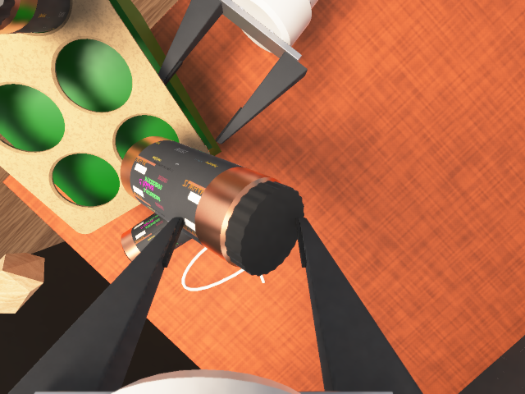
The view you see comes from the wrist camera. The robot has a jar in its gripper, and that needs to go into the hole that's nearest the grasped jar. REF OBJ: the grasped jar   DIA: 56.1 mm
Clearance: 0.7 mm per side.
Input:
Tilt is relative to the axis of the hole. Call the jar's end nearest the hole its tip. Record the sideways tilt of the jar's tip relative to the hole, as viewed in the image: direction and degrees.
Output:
Left, 30°

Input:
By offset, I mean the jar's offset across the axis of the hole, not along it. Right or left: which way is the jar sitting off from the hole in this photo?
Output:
right

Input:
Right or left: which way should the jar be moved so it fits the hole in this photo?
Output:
left

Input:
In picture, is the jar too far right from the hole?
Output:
Yes

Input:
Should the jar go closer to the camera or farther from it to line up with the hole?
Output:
Closer

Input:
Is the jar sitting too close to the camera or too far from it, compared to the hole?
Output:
Too far

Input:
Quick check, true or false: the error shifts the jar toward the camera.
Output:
False

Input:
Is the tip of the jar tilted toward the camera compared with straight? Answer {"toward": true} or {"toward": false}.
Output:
{"toward": false}

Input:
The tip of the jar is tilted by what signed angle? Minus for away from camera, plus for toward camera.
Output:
-13°

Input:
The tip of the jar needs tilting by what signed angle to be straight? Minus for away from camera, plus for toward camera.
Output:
+13°
